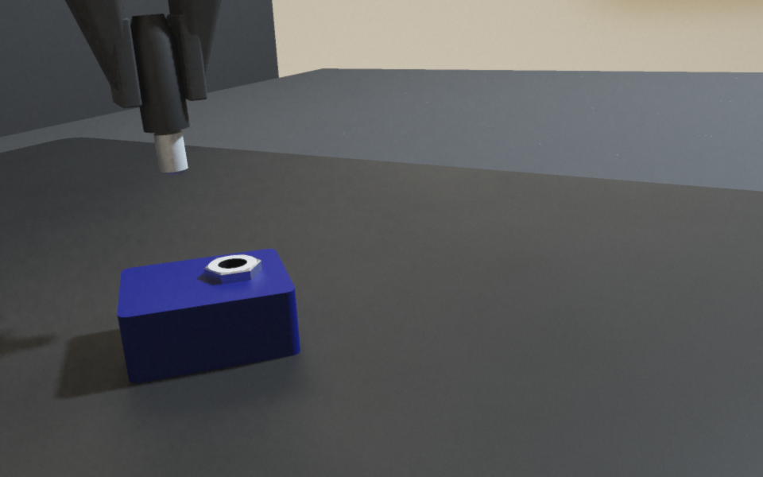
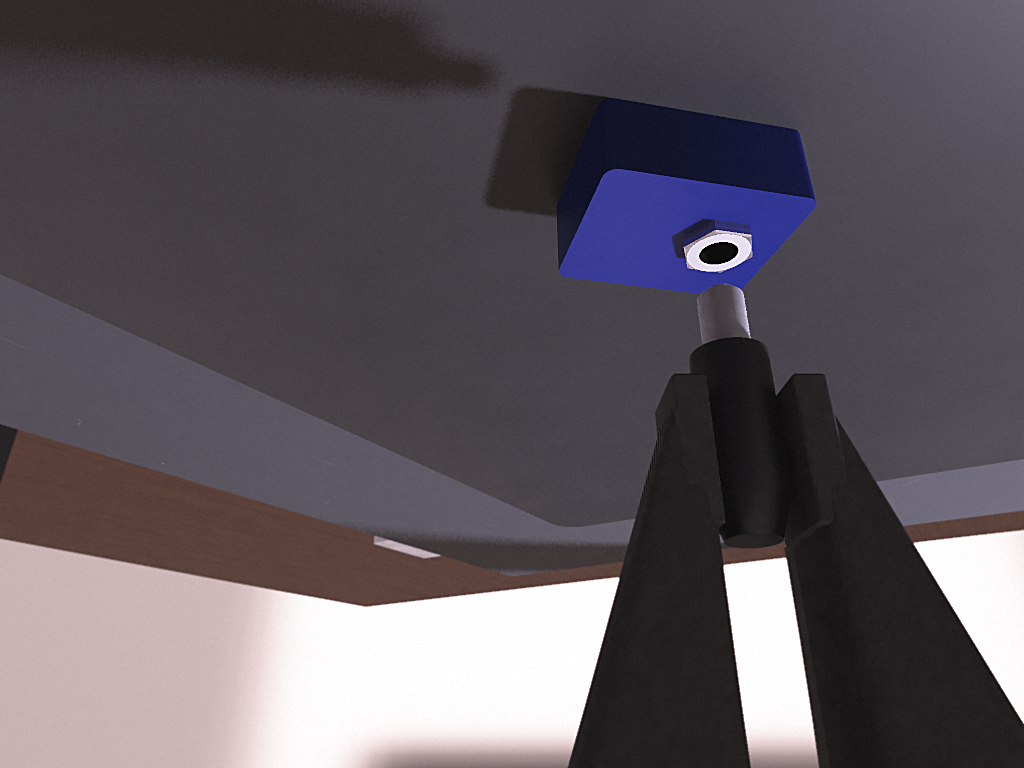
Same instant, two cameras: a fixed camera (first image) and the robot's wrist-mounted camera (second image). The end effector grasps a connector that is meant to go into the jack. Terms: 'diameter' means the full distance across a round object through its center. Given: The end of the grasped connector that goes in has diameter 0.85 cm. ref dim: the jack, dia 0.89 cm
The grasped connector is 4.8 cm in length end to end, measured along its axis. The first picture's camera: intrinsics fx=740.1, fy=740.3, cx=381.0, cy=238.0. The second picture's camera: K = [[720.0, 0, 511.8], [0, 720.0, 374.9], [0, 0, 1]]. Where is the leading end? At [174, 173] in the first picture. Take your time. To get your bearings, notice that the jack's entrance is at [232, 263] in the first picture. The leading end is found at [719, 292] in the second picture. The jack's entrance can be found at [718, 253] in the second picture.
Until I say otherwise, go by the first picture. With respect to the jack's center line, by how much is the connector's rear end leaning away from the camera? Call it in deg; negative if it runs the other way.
1
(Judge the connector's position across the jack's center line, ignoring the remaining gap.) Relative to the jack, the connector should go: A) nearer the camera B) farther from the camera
A
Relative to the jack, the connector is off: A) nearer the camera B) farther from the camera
B
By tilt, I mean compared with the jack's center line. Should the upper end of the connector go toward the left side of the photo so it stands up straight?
No
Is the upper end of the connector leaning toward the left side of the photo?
Yes
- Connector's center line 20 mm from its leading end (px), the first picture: [163, 109]
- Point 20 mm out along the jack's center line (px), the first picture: [225, 200]
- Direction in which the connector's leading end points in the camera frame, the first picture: [0.08, 0.95, 0.31]
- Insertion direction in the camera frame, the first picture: [0.05, 0.95, 0.32]
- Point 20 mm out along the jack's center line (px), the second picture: [730, 327]
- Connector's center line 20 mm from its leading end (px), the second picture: [732, 386]
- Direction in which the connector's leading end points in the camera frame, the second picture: [0.02, -0.88, 0.47]
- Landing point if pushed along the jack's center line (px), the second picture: [703, 188]
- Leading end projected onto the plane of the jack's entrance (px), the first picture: [185, 249]
